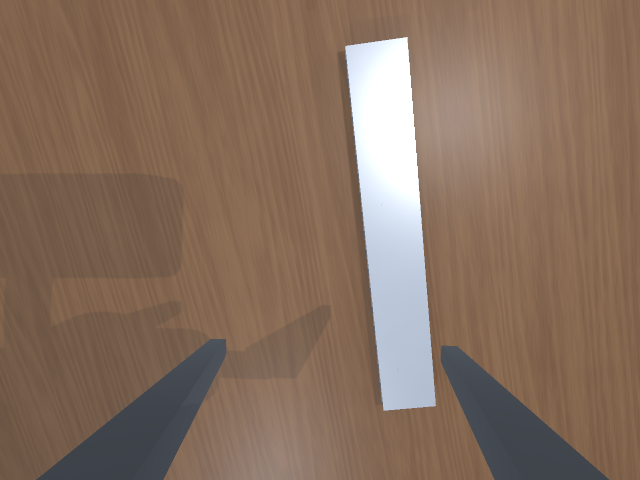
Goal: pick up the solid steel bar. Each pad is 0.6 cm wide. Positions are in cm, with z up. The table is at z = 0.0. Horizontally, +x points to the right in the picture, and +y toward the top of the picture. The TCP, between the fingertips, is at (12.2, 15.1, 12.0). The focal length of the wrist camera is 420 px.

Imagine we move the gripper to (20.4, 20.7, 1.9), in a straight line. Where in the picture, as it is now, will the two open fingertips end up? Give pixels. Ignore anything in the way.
(420, 171) and (557, 173)

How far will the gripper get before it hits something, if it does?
All the way

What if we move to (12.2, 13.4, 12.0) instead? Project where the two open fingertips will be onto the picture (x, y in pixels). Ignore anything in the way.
(228, 392) and (437, 399)

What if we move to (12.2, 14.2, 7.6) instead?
(252, 321) and (415, 325)

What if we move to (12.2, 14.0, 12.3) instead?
(225, 382) and (441, 389)

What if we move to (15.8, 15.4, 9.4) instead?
(333, 313) and (520, 318)
